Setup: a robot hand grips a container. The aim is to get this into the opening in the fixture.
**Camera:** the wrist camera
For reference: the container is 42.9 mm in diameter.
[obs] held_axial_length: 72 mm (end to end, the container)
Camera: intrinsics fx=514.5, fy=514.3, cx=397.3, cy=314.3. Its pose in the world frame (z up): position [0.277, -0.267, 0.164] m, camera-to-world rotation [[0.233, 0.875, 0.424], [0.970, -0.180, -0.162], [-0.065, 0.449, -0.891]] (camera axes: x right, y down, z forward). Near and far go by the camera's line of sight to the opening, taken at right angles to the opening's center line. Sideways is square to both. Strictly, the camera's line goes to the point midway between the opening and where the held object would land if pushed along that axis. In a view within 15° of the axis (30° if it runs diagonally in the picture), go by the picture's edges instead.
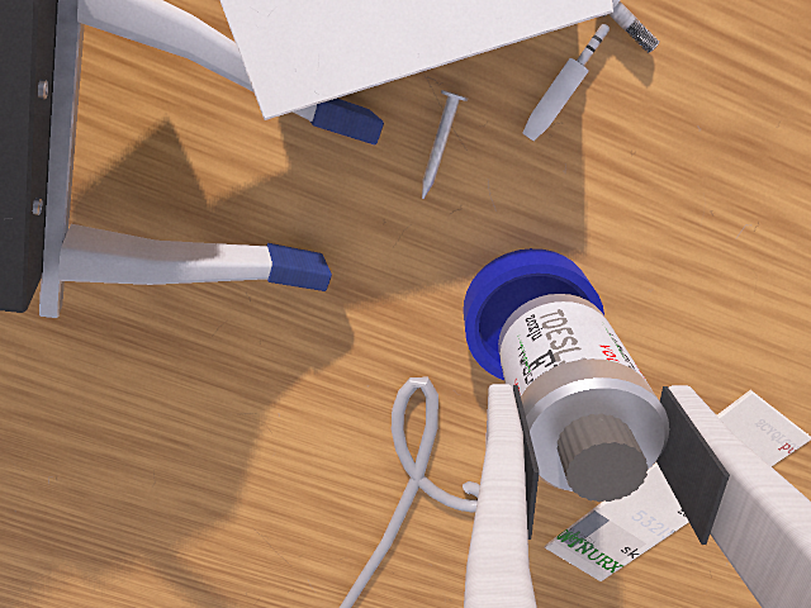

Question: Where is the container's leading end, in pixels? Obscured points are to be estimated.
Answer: (552, 341)
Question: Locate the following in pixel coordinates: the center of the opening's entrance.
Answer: (533, 328)
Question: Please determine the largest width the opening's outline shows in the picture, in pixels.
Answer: 111 px
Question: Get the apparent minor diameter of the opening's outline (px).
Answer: 94 px
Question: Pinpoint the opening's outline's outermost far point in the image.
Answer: (550, 370)
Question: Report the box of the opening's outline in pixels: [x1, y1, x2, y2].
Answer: [479, 278, 589, 373]
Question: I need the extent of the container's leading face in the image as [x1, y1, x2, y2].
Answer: [502, 296, 603, 382]
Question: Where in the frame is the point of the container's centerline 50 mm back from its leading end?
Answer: (585, 421)
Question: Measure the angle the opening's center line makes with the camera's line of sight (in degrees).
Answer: 29.9°
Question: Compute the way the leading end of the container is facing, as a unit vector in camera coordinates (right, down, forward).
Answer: [0.07, -0.45, 0.89]
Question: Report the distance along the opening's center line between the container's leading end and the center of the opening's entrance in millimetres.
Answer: 11.2 mm
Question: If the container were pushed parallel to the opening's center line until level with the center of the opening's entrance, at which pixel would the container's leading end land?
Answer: (547, 327)
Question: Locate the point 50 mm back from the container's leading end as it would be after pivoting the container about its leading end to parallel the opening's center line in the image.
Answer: (585, 421)
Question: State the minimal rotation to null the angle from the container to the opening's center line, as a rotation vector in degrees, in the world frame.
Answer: [0, 0, 0]
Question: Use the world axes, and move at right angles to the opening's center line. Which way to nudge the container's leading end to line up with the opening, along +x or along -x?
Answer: -x
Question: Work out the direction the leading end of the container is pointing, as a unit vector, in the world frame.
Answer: [0.00, 0.00, -1.00]
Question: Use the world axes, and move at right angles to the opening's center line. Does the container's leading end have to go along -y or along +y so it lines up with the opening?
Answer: -y
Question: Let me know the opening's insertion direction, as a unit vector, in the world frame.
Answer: [0.00, 0.00, -1.00]
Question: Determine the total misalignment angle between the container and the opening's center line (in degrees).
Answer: 0.0°
